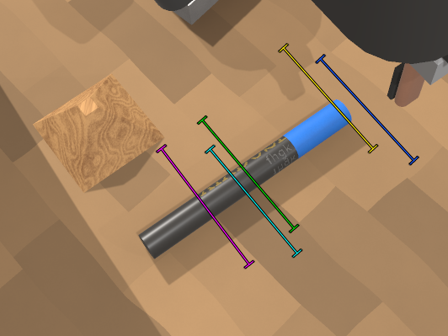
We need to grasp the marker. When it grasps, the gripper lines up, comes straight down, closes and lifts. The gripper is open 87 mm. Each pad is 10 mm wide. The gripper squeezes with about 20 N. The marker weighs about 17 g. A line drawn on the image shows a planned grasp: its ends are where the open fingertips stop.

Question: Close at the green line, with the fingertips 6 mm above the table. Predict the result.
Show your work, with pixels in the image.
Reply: Open fingertips: [202, 120] and [294, 228]
Way in: clear.
The fingers overlap it by 10 mm from their tips.
Width at the pads: 15 mm
Once gripped, the pads press on it head-on.
Weight: about 17 g
Center of mass: [249, 175], 1 mm horizontally from the middle of where it's gripped
The pads can hold that.
Answer: It's held firmly, and lifts cleanly.
